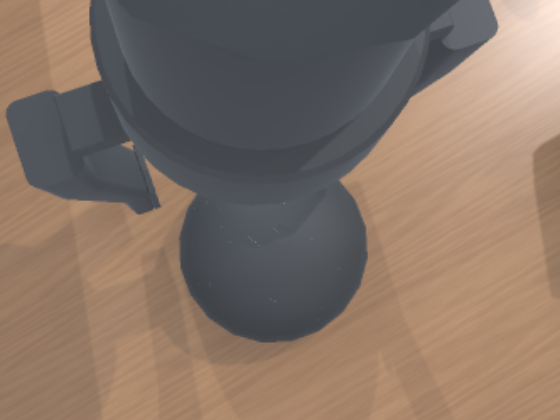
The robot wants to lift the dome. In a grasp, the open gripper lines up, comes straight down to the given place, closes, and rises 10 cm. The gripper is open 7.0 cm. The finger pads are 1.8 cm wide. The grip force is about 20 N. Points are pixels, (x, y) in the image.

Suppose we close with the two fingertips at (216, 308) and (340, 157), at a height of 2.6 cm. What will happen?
It slips out of the fingers as they lift.
